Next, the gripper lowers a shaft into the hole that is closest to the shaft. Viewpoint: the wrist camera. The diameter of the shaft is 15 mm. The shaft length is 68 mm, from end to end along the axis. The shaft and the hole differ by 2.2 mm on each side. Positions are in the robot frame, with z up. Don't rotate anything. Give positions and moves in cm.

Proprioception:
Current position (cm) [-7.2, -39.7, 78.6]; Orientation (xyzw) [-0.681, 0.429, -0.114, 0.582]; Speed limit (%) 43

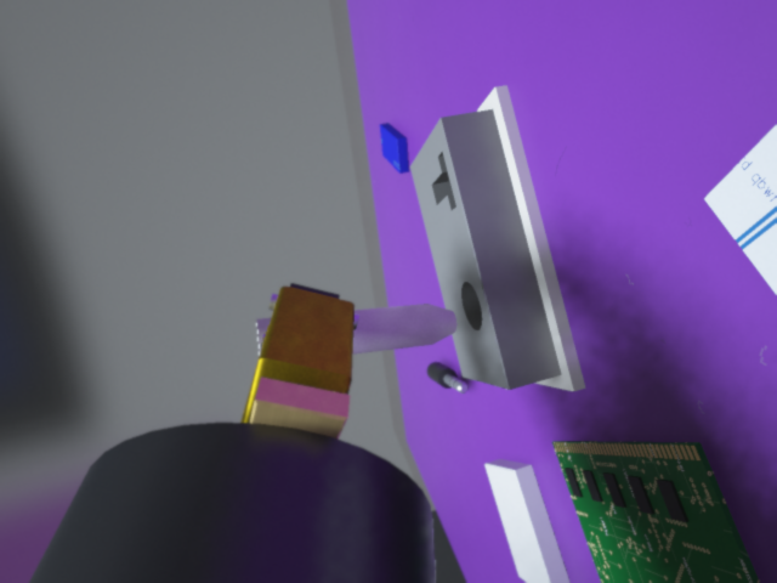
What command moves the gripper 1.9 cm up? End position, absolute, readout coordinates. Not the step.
[-7.2, -39.7, 80.5]
